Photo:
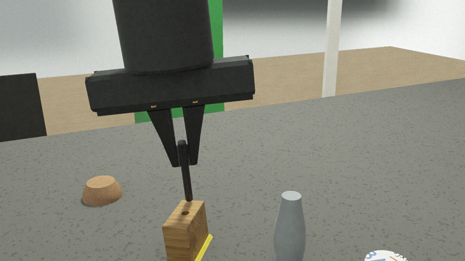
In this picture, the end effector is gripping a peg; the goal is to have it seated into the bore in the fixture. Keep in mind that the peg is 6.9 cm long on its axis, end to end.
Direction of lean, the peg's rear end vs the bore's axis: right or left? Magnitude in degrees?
Right, 1 degree
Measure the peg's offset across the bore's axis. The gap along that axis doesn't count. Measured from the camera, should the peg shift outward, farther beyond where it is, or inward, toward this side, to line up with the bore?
Inward
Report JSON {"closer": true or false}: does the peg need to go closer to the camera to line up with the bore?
{"closer": true}
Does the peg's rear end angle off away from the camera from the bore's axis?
No
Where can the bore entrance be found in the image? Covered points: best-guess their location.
(185, 213)
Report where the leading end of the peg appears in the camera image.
(189, 199)
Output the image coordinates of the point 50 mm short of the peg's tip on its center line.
(184, 159)
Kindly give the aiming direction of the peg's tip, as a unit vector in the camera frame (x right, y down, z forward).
[0.03, 0.81, 0.59]
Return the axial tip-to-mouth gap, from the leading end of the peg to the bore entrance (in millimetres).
3.4 mm
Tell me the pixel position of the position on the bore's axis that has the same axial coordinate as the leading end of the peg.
(184, 209)
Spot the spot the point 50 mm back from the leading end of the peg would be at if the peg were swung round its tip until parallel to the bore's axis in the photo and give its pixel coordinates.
(182, 150)
